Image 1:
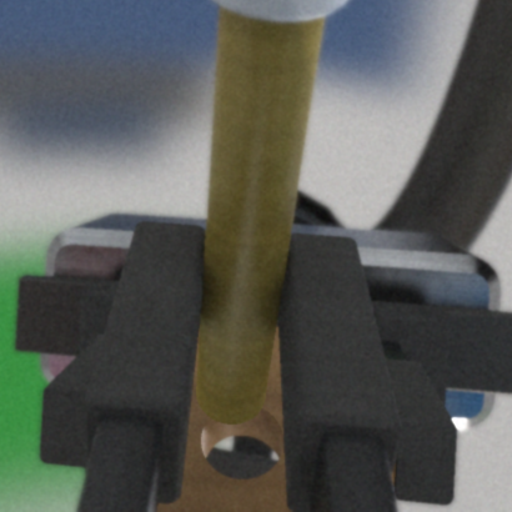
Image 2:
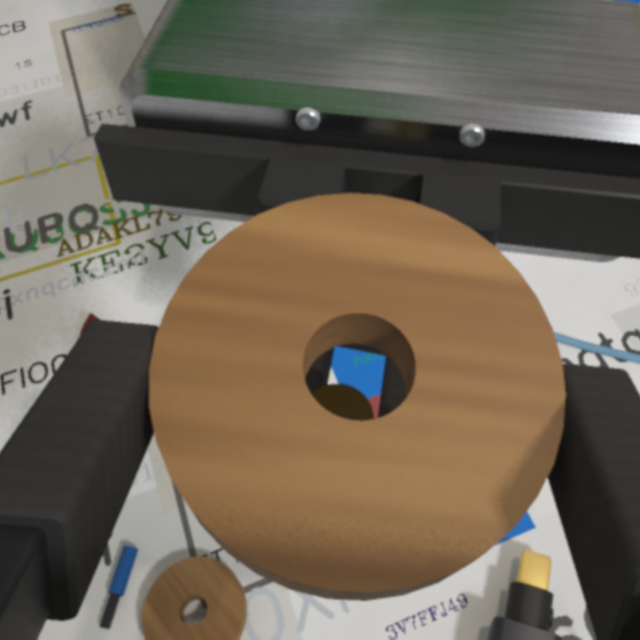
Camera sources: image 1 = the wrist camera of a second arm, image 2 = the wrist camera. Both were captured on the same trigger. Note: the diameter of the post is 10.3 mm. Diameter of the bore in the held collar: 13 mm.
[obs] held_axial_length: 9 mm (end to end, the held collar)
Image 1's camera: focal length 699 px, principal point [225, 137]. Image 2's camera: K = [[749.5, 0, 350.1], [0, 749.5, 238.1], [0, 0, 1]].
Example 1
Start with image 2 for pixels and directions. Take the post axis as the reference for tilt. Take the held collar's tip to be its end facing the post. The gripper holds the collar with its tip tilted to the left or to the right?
The tip is tilted to the left.

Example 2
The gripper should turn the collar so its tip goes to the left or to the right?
So the tip goes to the right.

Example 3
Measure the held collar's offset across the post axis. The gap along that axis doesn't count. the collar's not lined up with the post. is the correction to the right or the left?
to the left

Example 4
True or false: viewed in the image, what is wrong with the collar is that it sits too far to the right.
True

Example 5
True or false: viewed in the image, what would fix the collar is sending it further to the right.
False
